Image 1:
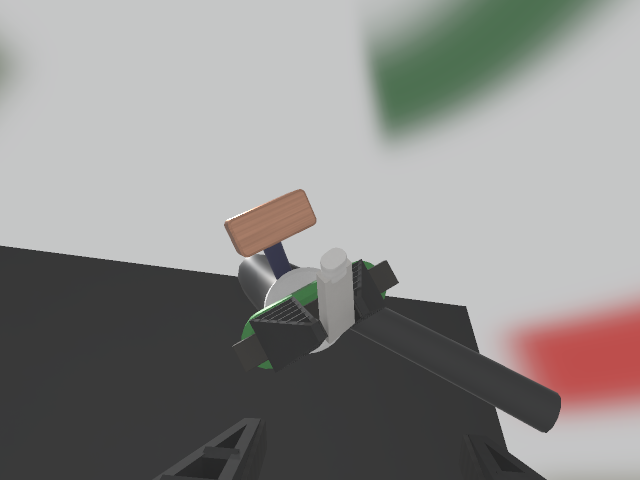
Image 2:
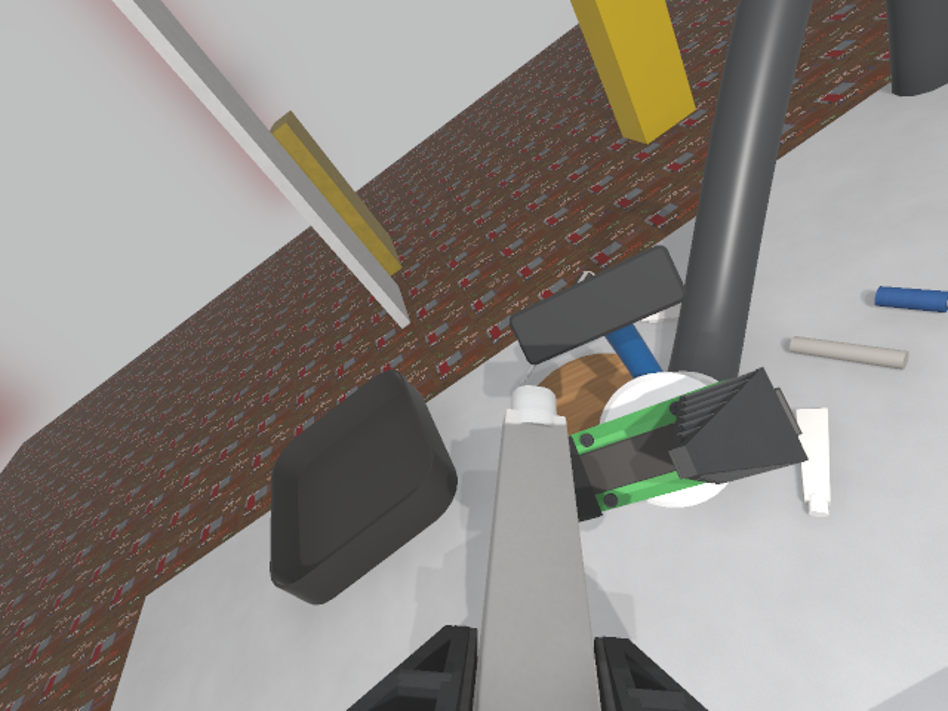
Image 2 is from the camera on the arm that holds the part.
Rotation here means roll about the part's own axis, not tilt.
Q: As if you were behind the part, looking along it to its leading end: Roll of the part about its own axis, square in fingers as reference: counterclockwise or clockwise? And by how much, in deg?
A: clockwise, 9°
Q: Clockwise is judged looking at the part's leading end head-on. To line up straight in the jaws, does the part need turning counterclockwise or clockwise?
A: clockwise
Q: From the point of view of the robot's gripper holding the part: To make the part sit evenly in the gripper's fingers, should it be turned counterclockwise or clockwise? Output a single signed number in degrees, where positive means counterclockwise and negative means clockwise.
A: +9
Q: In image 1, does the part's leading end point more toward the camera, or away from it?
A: toward
